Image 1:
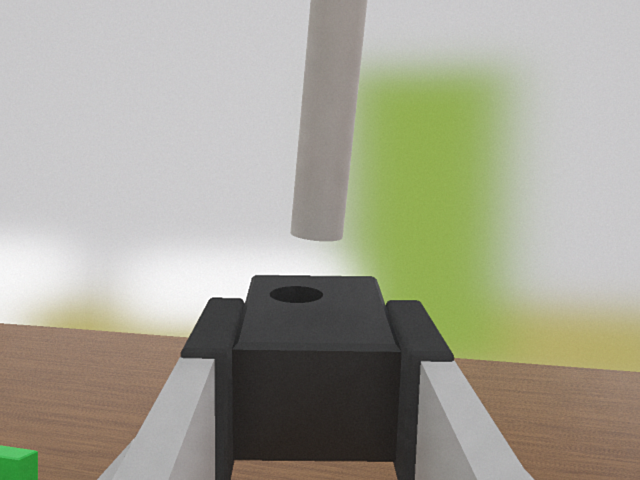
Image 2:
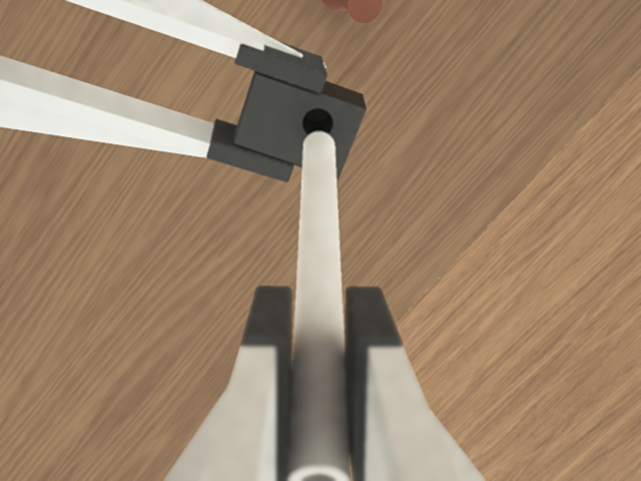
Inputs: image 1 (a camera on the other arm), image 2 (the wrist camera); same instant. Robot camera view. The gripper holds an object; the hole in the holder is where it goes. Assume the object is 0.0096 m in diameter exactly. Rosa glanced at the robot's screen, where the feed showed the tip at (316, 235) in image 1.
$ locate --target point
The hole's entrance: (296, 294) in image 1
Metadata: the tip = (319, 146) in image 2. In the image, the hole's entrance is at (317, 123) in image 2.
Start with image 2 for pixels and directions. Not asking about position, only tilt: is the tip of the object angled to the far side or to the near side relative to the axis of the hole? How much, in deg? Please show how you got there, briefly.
If it were straight, the object would be seen about 19° from end-on
It's seen about 23° from end-on
Its back end leans 23 - 19 = 4° to the far side, so its tip points to the near side
=> Near side, 4°

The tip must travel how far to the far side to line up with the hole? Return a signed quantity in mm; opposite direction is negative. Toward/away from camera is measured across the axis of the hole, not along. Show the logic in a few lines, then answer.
Image 2: tip at (319, 146), hole at (317, 123)
Image 1: tip at (316, 235), hole at (296, 294)
Let g be the gap along the axis, d the offset away from image 2's camera, and s the offset to the right in image 2
s ≈ 0.2 mm
In image 2 it looks 6.9 mm out along the axis: 0.3 g + 0.95 d = 6.9
In image 1 it looks 10.8 mm out along the axis: 0.95 g + 0.11 d + 0.29 s = 10.8
Solving: g = 10.9 mm, d = 3.8 mm
=> -3.8

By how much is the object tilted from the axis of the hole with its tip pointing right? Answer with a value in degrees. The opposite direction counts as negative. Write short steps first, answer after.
Tip at (319, 146)
50 mm back along its center line: (318, 229)
If it were straight, that would be at (321, 215)
The difference has a component of 2.7 px left
At about 4.14 px/mm, that's 2.7 / 4.14 = 0.7 mm
Its back end leans asin(0.7 / 50) = 1° that way, so its tip points right
=> 1
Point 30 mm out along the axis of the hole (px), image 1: (298, 129)
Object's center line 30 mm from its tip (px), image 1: (332, 65)
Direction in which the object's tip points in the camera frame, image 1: [-0.09, 0.97, 0.22]
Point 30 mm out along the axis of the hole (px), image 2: (318, 156)
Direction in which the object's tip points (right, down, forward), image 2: [0.00, -0.52, 0.85]
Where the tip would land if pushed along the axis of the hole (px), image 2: (318, 135)
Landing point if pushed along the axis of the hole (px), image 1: (315, 291)

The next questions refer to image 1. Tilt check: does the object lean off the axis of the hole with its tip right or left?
Left

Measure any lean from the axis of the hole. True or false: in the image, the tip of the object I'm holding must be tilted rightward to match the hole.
True
